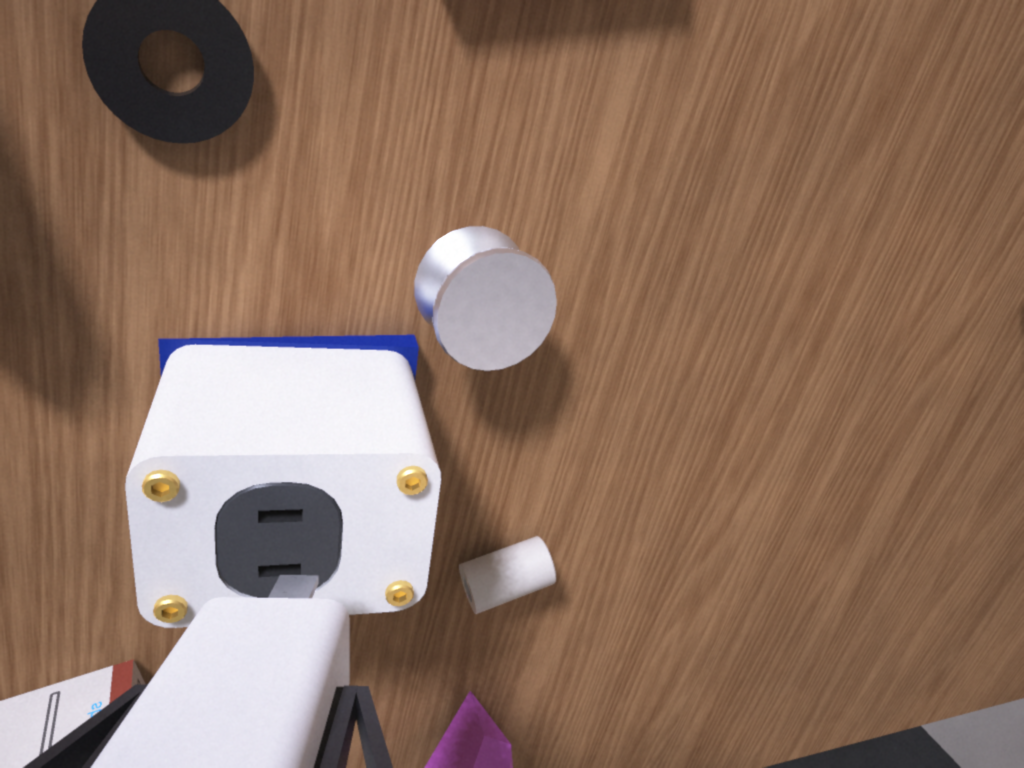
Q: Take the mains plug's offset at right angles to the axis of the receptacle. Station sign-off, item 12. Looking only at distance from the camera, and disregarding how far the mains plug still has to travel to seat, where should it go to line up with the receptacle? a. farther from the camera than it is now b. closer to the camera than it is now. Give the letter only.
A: b
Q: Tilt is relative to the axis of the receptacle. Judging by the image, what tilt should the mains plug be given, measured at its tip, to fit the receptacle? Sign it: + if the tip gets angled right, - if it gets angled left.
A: -13°
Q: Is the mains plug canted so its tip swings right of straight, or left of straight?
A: Right
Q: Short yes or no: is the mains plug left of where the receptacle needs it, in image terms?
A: No
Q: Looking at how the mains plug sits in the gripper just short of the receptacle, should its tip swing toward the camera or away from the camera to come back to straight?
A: Its tip should swing 15° toward the camera.
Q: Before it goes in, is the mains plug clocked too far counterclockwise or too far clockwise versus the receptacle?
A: counterclockwise
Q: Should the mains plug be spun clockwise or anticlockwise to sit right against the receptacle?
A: clockwise
